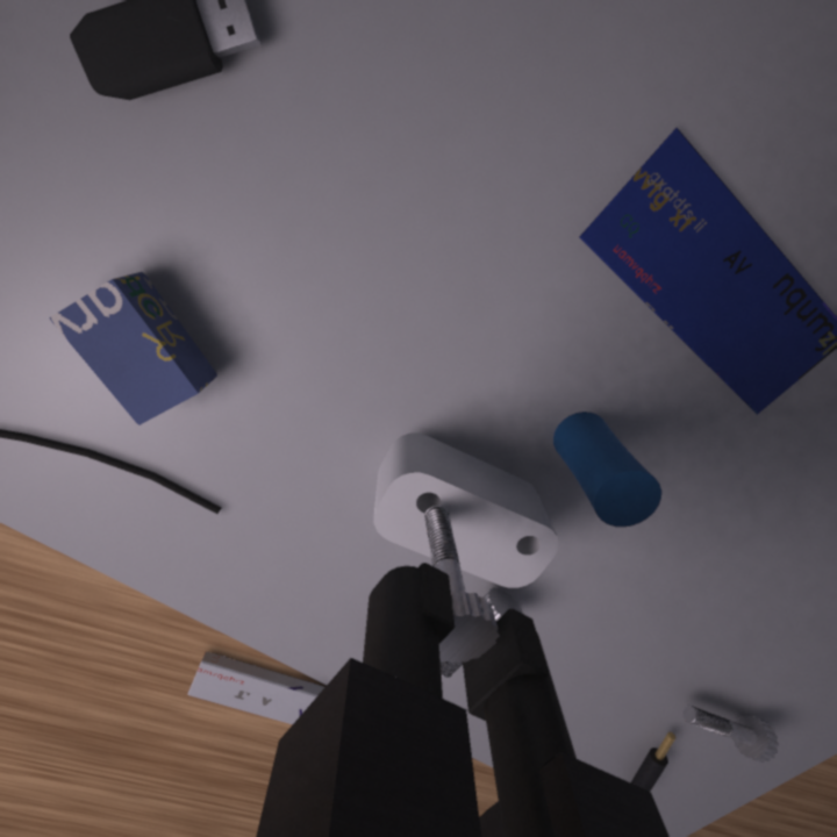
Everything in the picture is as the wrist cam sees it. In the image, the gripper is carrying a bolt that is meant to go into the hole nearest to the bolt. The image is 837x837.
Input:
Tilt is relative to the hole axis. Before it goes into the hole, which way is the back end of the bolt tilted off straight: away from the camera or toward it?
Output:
The back end is tilted 8° away from the camera.
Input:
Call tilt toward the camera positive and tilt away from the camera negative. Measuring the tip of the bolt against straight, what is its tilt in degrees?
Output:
+8°
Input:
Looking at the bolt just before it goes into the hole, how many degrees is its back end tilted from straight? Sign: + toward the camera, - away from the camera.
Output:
-8°
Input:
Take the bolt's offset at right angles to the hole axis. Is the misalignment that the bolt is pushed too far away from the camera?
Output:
Yes
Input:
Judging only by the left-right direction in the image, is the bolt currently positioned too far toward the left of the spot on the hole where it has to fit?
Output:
No
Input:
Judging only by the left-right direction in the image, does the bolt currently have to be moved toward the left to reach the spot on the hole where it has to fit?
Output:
Yes
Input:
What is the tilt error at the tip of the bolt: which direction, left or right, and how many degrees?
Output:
Left, 4°
